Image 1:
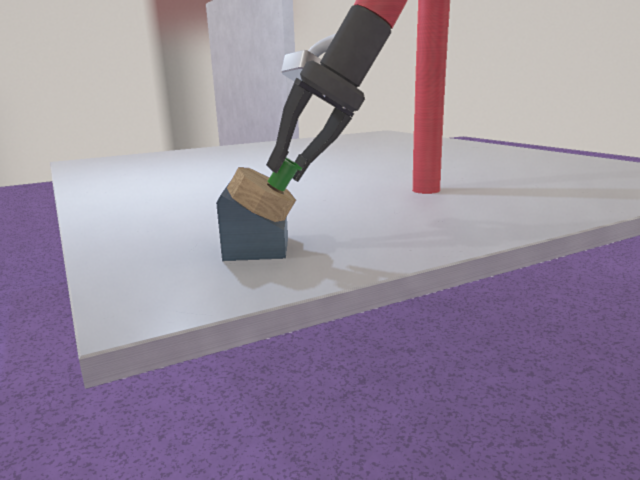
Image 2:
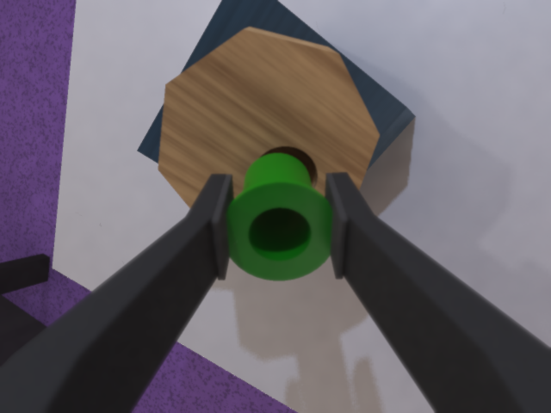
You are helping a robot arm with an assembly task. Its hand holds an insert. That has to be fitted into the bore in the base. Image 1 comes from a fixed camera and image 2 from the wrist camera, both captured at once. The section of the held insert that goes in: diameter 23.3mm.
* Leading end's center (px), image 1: [275, 186]
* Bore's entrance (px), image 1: [275, 188]
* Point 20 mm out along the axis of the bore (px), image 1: [284, 174]
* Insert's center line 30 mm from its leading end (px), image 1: [289, 164]
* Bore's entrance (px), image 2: [284, 177]
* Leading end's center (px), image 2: [277, 184]
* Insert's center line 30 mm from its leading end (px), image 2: [279, 228]
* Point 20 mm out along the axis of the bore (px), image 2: [286, 202]
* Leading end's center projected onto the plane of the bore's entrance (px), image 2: [277, 180]
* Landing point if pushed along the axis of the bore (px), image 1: [274, 188]
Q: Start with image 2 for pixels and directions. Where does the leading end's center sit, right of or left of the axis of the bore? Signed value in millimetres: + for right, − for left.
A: -3
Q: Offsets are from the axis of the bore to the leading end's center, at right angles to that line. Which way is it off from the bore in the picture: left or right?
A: Left
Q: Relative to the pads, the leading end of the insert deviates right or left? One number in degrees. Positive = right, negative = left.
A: -1
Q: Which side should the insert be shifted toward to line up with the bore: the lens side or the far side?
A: the lens side
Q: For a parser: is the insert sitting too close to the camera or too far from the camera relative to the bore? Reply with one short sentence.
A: It is too far from the camera.
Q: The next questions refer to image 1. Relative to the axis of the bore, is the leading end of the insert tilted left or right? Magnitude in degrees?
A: Left, 1°
